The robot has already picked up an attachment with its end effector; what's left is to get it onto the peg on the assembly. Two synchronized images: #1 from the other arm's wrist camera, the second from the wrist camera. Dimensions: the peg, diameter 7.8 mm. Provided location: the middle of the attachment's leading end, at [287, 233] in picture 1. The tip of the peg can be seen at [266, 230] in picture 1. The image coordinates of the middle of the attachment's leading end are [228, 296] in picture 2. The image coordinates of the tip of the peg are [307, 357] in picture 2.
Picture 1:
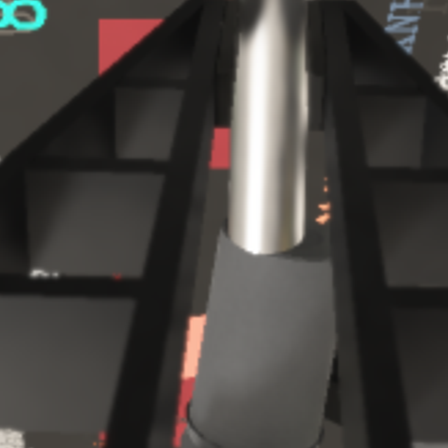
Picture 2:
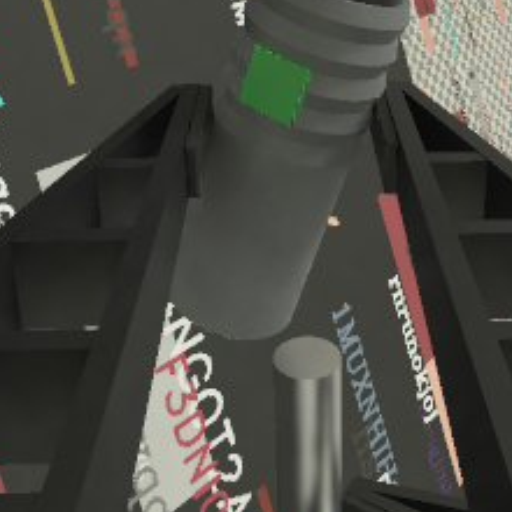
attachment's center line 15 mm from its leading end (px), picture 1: [265, 358]
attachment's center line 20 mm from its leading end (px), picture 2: [280, 146]
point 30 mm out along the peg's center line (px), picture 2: [305, 115]
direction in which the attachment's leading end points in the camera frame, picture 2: [-0.31, 0.88, 0.36]
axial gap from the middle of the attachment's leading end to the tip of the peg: 6.7 mm
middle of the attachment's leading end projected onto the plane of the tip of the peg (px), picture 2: [231, 344]
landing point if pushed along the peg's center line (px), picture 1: [289, 183]

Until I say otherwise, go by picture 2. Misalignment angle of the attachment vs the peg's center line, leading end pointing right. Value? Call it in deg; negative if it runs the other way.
-18

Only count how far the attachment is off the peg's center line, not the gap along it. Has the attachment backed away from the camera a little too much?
Yes

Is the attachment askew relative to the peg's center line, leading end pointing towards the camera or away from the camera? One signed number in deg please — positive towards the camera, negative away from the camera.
-3
